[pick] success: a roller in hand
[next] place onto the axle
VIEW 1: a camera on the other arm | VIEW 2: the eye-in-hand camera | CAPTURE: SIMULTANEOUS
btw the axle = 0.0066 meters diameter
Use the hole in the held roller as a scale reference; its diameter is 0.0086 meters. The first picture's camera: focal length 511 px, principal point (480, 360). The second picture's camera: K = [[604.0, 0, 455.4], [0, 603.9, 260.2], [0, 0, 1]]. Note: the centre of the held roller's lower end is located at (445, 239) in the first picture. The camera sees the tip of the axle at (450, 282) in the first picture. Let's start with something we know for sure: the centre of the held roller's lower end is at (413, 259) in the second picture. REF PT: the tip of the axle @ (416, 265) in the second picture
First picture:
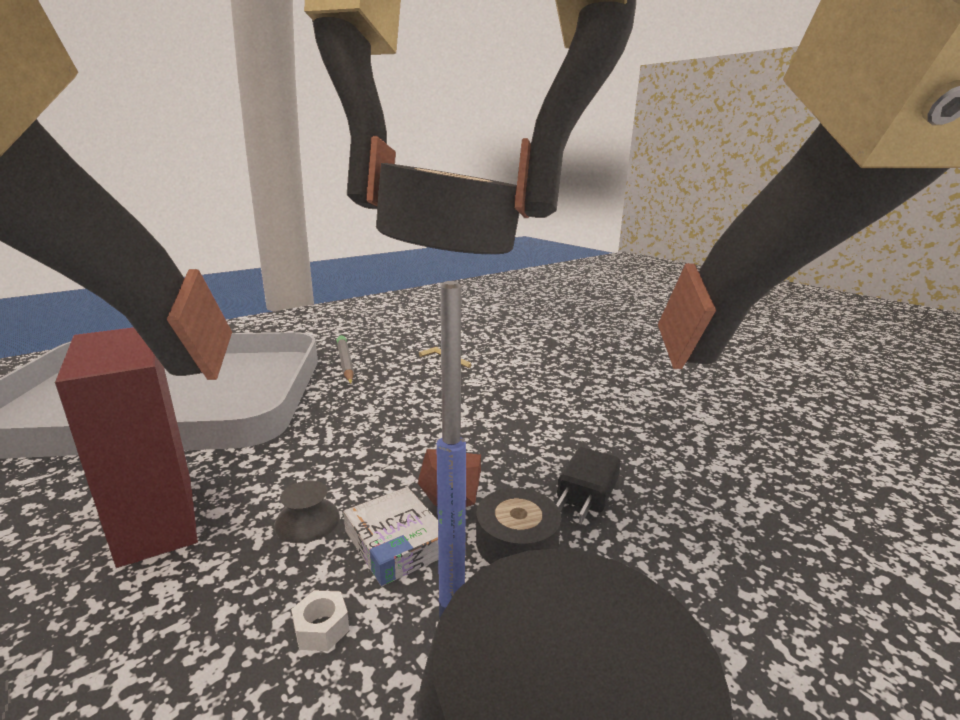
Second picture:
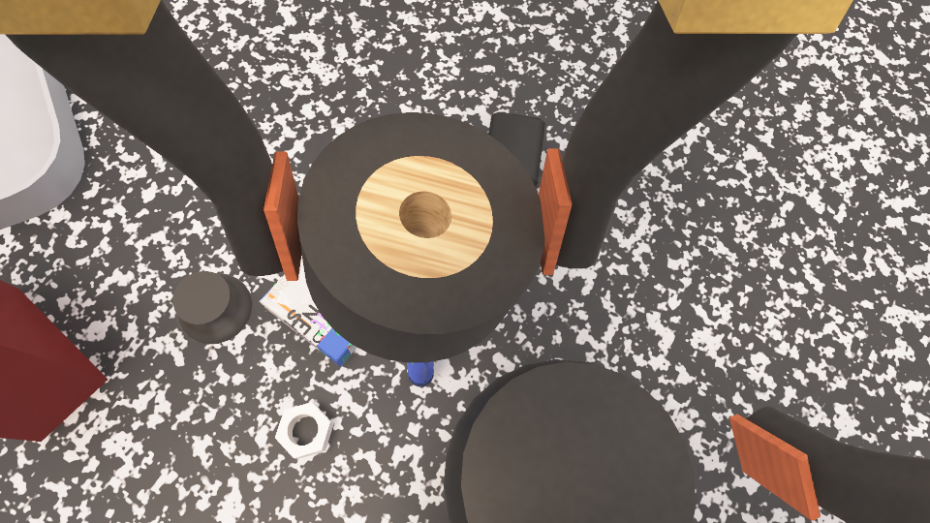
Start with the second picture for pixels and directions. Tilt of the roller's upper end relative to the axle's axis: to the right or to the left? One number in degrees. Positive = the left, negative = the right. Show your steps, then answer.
Lower end at (413, 259)
10 mm back along its center line: (419, 236)
If it were straight, that would be at (412, 239)
The difference has a component of 7.5 px to the right
At about 5.74 px/mm, that's 7.5 / 5.74 = 1.3 mm
Its upper end leans asin(1.3 / 10) = 7° that way, so its lower end points to the left
So: -7
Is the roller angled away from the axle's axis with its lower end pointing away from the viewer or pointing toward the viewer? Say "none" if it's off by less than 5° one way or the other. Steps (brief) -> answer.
Lower end at (413, 259)
10 mm back along its center line: (419, 236)
If it were straight, that would be at (412, 239)
The difference has a component of 3.1 px away from the viewer
At about 5.31 px/mm, that's 3.1 / 5.31 = 0.6 mm
Its upper end leans asin(0.6 / 10) = 3° that way, so its lower end points toward the viewer
So: none
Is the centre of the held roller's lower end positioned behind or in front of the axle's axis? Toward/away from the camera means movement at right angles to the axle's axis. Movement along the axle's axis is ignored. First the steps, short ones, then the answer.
The second picture: lower end at (413, 259), axle at (416, 265)
The first picture: lower end at (445, 239), axle at (450, 282)
Let g be the gap along the axis, d the offset away from the second picture's camera, and s the offset to the right in the second picture
s ≈ -0.5 mm
In the second picture it looks 1.2 mm out along the axis: 0.34 g + 0.94 d + 0.01 s = 1.2
In the first picture it looks 12.6 mm out along the axis: 0.97 g + 0.23 d - 0.07 s = 12.6
Solving: g = 13.8 mm, d = -3.7 mm
So: In front
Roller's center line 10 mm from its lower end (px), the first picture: (449, 204)
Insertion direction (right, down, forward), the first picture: [-0.02, 0.92, 0.38]
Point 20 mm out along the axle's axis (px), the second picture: (414, 228)
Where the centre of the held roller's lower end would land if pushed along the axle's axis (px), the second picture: (414, 281)
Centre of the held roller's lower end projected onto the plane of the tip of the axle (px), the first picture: (445, 285)
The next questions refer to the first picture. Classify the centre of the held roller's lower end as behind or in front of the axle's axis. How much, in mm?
3.3 mm in front
